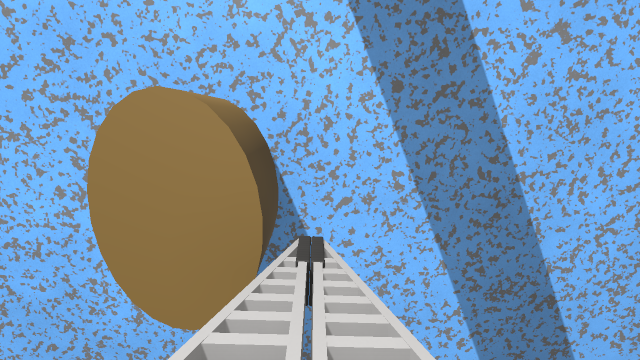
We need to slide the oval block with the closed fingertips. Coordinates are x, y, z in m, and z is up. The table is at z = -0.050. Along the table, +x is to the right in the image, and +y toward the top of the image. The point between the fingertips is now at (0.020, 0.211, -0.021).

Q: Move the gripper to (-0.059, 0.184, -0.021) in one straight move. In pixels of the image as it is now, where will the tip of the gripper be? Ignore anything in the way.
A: (140, 310)

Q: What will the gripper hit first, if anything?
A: The oval block
